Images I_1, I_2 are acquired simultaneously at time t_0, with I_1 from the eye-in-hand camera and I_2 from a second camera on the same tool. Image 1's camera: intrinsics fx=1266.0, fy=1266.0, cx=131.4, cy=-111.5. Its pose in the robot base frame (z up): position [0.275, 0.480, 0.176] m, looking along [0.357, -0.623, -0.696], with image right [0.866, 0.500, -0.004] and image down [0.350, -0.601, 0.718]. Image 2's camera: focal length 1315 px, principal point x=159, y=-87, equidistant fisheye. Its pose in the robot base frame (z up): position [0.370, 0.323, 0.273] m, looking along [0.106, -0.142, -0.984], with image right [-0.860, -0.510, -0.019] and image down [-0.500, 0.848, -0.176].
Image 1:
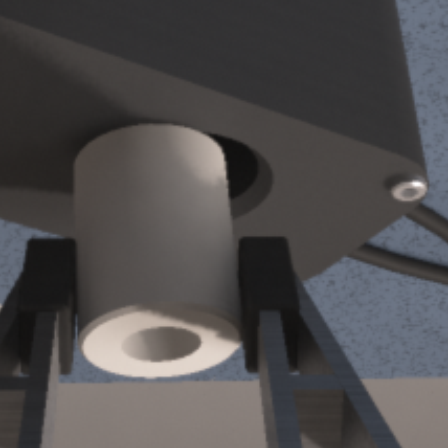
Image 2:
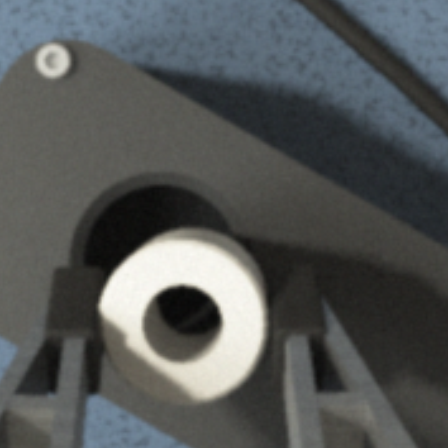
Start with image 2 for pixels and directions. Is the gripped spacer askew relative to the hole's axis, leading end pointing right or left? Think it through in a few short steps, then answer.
Leading end at x=192, y=301
20 mm back along its center line: x=185, y=317
If it were straight, that would be at x=193, y=318
The difference has a component of 8.1 px left
At about 7.5 px/mm, that's 8.1 / 7.5 = 1.1 mm
Its rear end leans asin(1.1 / 20) = 3° that way, so its leading end points right
=> right

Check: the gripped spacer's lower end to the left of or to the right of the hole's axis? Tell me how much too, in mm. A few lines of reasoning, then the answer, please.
Leading end at x=192, y=301, hole at x=160, y=262
Gap along the axis ≈ 0.7 mm
Pushed straight in, it lands at x=192, y=300
Its miss has a component of 31.6 px right
Scale that way ≈ 6.72 px/mm
Offset = 31.6 / 6.72 = 4.7 mm
=> 4.7 mm right

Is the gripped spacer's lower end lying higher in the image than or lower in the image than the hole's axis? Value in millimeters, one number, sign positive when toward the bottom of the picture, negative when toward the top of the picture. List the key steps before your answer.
Leading end at x=192, y=301, hole at x=160, y=262
Gap along the axis ≈ 0.7 mm
Pushed straight in, it lands at x=192, y=300
Its miss has a component of 37.7 px toward the bottom of the picture
Scale that way ≈ 6.6 px/mm
Offset = 37.7 / 6.6 = 5.7 mm
=> 5.7
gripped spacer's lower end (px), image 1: x=149, y=166
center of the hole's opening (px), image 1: x=180, y=182
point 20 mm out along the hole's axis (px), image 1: x=184, y=309
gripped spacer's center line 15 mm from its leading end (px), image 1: x=155, y=261
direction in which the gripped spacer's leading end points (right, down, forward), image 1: [-0.05, -0.72, 0.69]
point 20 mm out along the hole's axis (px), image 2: x=158, y=275
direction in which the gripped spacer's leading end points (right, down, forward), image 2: [0.07, 0.18, 0.98]
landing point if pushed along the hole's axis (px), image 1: x=149, y=161

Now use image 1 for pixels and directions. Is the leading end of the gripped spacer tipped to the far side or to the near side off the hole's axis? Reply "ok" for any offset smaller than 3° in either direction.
ok
